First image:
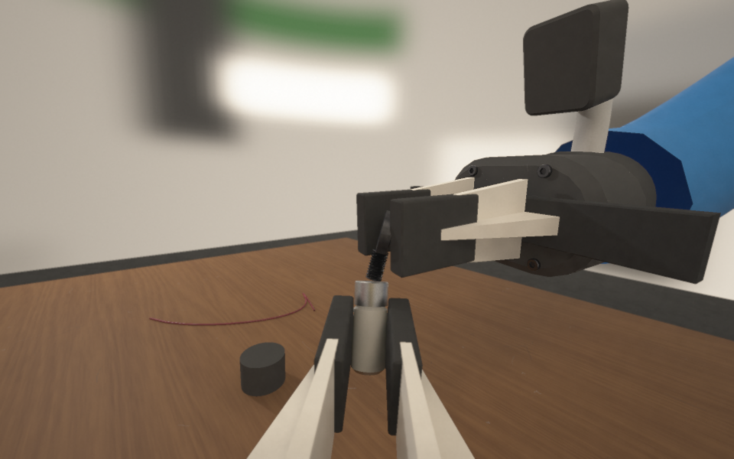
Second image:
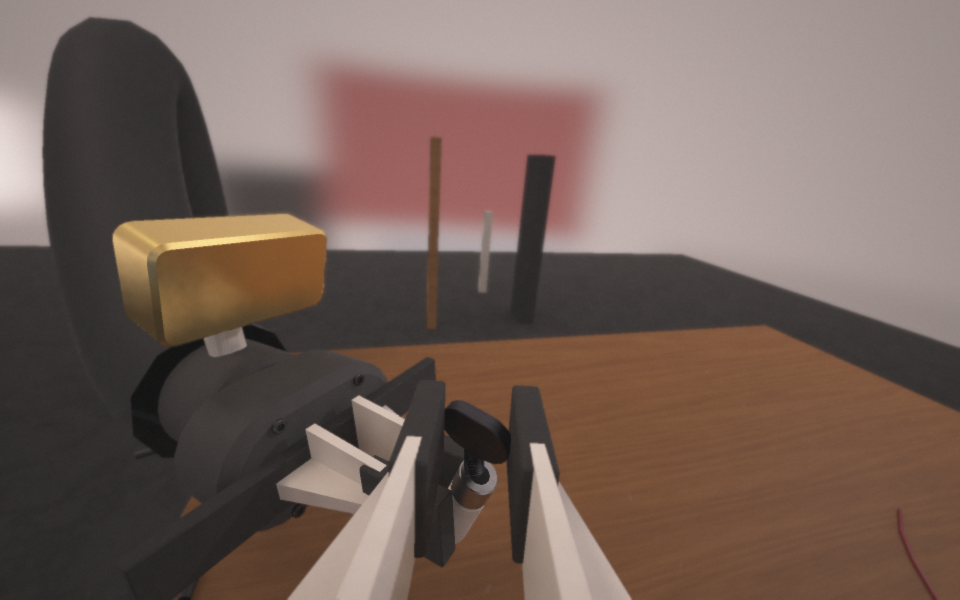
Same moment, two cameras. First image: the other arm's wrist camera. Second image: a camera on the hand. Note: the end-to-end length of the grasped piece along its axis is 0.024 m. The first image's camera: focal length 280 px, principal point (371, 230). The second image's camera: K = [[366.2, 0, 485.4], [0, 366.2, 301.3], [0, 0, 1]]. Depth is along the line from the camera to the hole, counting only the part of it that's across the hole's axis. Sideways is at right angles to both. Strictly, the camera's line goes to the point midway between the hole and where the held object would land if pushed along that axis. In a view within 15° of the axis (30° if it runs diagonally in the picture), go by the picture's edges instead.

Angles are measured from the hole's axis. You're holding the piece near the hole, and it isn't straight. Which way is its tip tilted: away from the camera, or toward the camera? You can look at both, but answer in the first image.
away
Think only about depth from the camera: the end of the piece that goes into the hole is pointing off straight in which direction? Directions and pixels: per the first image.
Away from the camera
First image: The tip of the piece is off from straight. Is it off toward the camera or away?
away
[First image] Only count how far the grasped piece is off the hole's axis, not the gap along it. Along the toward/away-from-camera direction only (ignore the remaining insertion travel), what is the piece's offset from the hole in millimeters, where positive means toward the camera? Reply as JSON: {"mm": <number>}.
{"mm": 2.0}
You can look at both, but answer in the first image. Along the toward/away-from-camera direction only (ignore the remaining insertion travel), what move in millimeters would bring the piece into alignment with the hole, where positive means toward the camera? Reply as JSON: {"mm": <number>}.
{"mm": -2.0}
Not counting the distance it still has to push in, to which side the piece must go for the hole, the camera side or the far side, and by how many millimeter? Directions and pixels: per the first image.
To the far side, 2.0 mm.
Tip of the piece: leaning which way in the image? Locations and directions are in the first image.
Left
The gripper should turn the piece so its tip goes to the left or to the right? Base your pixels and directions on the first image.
So the tip goes to the right.
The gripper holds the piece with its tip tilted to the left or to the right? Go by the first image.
The tip is tilted to the left.
